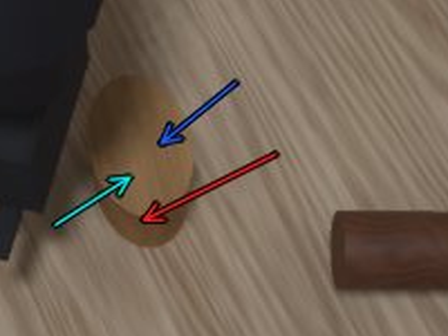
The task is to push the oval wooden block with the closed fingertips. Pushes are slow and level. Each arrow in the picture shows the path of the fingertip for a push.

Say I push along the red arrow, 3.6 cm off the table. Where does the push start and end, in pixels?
From (275, 154) to (144, 220)

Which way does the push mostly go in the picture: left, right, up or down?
left

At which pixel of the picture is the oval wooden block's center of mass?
(140, 162)

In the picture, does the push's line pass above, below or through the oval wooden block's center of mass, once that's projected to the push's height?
Below it

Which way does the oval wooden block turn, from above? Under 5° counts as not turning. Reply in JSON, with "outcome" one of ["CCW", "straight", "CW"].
{"outcome": "CW"}
